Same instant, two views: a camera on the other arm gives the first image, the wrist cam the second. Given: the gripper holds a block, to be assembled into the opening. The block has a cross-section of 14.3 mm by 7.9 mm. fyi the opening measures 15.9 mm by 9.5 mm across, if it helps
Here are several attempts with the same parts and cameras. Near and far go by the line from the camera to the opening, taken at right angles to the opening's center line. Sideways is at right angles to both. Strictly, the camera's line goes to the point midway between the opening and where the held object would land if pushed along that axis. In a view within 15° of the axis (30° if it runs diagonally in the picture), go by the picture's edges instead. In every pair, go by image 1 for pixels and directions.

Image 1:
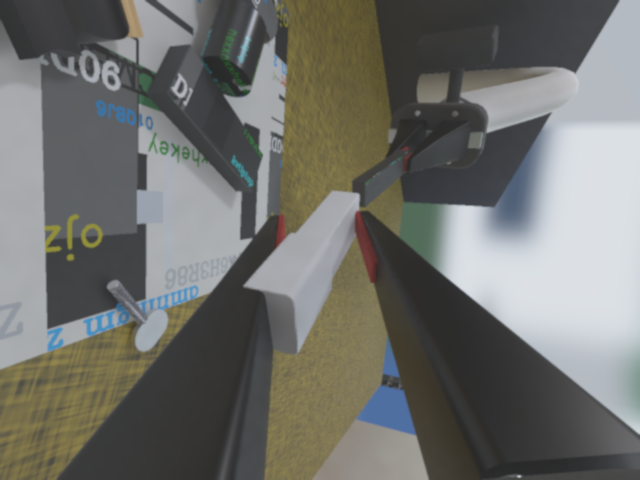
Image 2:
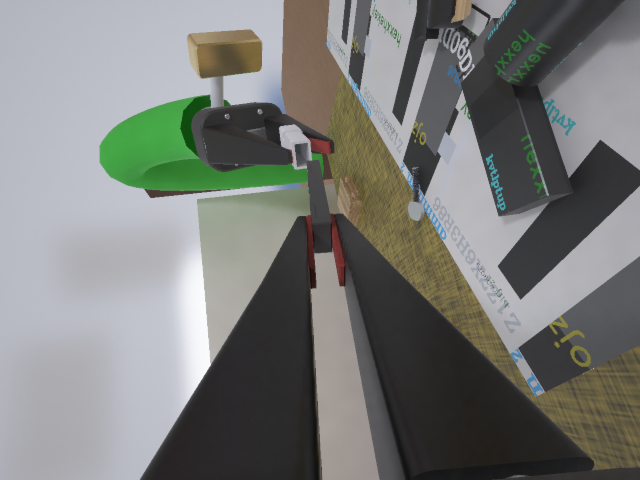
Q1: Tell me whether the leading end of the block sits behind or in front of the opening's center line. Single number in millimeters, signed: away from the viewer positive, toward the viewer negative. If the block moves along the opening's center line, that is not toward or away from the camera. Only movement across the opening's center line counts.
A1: 4.5
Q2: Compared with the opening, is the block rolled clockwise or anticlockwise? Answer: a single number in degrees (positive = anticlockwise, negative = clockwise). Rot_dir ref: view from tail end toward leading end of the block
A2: -2
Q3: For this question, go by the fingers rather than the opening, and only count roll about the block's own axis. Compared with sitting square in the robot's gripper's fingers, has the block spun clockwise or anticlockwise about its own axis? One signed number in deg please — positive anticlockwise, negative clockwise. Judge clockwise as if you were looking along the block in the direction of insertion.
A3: 0
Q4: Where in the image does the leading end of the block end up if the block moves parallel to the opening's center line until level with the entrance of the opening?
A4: (341, 219)

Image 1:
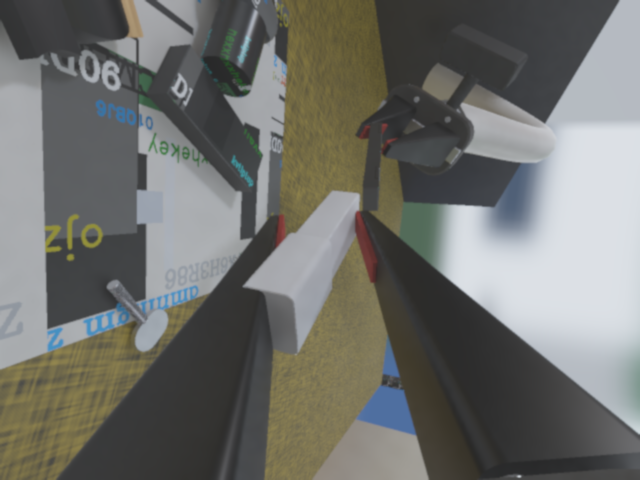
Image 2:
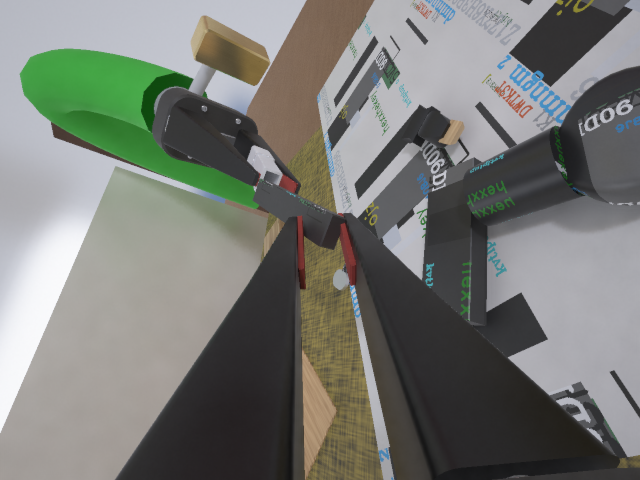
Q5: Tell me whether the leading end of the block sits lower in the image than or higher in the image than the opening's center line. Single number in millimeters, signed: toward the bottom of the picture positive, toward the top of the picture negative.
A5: 1.3
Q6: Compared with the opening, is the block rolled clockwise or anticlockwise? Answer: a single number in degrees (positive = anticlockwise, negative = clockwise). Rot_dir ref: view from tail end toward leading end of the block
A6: -1
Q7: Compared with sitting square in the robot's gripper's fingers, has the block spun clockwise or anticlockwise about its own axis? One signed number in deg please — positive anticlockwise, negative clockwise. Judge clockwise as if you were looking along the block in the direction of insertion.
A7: -27
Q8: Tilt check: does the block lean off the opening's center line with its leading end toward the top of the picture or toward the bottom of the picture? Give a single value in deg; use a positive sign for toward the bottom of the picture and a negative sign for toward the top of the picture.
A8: 9
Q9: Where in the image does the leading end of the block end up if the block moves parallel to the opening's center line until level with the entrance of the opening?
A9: (360, 216)

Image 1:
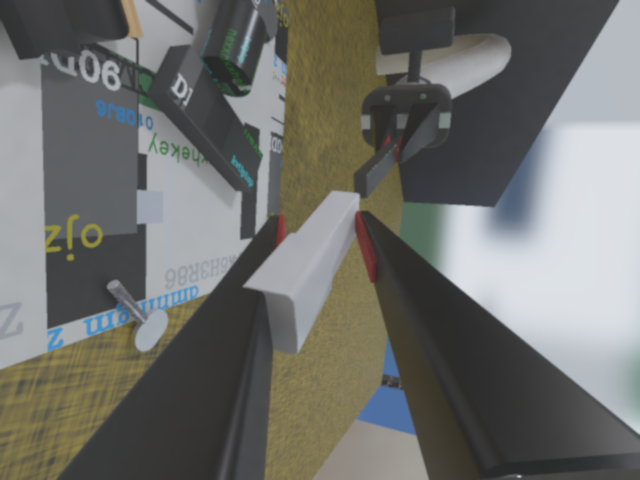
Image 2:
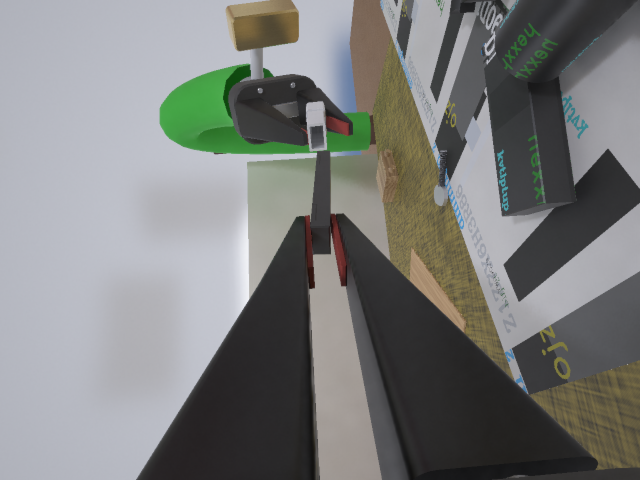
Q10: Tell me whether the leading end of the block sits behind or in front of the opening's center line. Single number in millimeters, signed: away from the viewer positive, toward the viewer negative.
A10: 5.1
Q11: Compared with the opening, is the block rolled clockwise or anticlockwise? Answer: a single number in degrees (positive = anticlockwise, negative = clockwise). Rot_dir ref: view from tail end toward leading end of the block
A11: -3
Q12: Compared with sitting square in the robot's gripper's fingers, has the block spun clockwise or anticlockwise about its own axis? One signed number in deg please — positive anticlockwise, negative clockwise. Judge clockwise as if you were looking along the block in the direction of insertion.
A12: 0
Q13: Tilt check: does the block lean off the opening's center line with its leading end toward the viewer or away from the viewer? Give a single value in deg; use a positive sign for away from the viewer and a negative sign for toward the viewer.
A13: -1
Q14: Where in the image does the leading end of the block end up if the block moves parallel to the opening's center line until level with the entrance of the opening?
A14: (337, 218)
